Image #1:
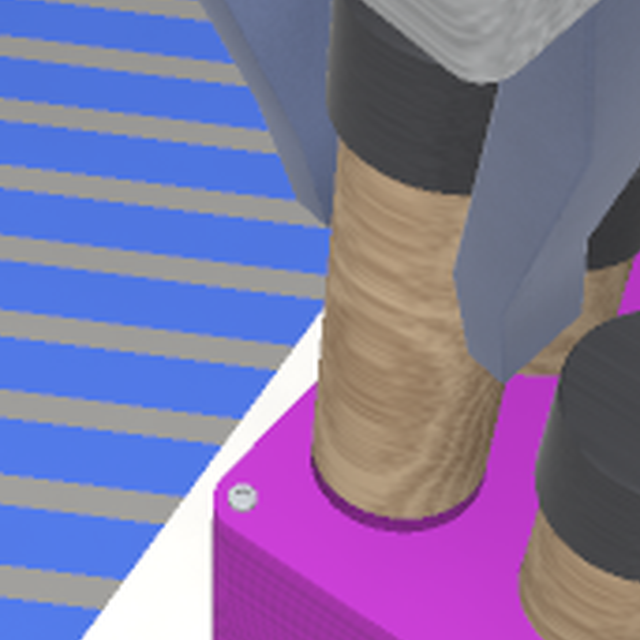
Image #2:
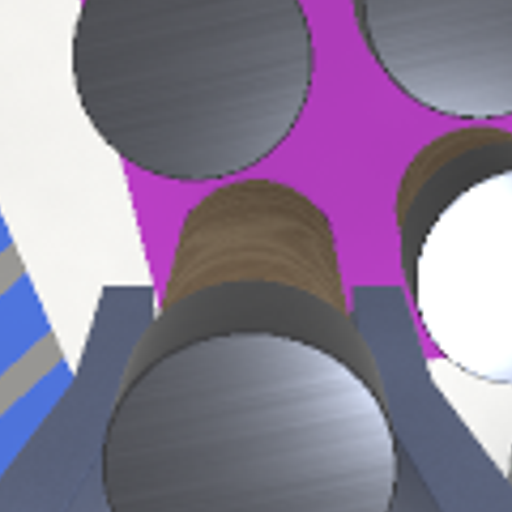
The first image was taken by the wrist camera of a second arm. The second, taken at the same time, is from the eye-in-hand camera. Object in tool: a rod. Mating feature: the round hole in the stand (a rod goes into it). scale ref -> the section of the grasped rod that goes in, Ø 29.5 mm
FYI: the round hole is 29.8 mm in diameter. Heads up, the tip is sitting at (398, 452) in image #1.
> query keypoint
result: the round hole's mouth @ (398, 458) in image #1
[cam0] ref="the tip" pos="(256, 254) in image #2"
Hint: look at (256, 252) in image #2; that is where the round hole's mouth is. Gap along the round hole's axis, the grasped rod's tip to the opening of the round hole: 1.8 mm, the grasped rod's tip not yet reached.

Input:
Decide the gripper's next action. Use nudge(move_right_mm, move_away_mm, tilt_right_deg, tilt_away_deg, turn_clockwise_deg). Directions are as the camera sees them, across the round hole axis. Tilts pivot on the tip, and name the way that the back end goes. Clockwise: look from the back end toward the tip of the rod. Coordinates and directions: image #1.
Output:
nudge(0.1, 0.0, 0, 0, 0)
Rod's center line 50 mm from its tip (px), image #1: (432, 246)
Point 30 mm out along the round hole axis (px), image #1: (417, 344)
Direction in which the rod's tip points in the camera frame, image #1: [-0.06, 0.54, 0.84]
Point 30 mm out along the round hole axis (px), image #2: (256, 298)
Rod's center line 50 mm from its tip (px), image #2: (253, 339)
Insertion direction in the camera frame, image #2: [0.00, -0.33, 0.94]
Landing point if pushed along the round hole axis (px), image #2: (256, 252)
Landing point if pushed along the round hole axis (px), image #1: (397, 458)
